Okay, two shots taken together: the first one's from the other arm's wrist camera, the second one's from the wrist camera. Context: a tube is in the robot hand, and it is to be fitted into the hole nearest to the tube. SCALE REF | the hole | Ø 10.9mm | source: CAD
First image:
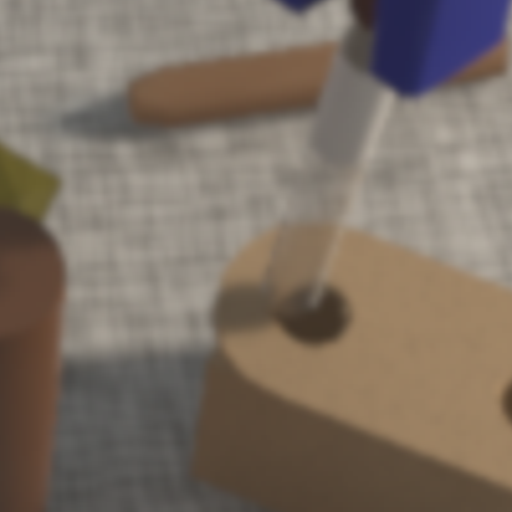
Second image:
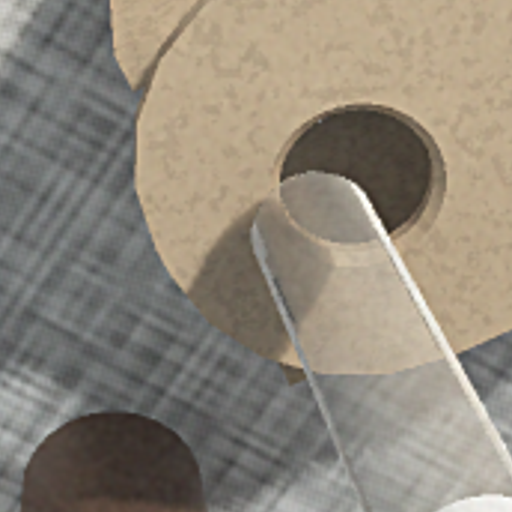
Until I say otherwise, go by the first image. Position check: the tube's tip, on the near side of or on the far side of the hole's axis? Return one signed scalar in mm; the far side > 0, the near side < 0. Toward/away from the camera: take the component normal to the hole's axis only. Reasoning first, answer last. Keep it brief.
The first image: tip at (289, 292), hole at (311, 312)
The second image: tip at (310, 223), hole at (357, 186)
Let g be the gap along the axis, d the offset away from the first image's camera, and s the offset to the right in the first image
s ≈ -3.8 mm
In the first image it looks 2.2 mm out along the axis: 0.57 g + 0.82 d + 0.01 s = 2.2
In the second image it looks 1.4 mm out along the axis: 0.44 g - 0.84 d - 0.31 s = 1.4
Solving: g = 2.5 mm, d = 1.0 mm
=> 1.0
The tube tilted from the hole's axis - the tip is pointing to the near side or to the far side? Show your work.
Tip at (289, 292)
50 mm back along its center line: (356, 98)
If it were straight, that would be at (331, 72)
The difference has a component of 19.0 px to the near side
At about 5.86 px/mm, that's 19.0 / 5.86 = 3.2 mm
Its back end leans asin(3.2 / 50) = 4° that way, so its tip points to the far side
=> Far side
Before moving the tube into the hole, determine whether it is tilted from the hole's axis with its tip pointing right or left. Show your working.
Tip at (289, 292)
50 mm back along its center line: (356, 98)
If it were straight, that would be at (331, 72)
The difference has a component of 30.0 px right
At about 7.78 px/mm, that's 30.0 / 7.78 = 3.9 mm
Its back end leans asin(3.9 / 50) = 4° that way, so its tip points left
=> Left
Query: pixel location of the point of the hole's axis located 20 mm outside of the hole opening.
(327, 232)
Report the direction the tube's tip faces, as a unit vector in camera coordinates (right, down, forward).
[-0.15, 0.56, 0.81]
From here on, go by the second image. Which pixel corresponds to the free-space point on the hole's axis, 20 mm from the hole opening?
(401, 325)
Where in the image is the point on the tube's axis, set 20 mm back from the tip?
(380, 368)
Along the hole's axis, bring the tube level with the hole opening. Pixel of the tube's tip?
(306, 208)
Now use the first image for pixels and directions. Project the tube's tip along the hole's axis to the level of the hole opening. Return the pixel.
(287, 302)
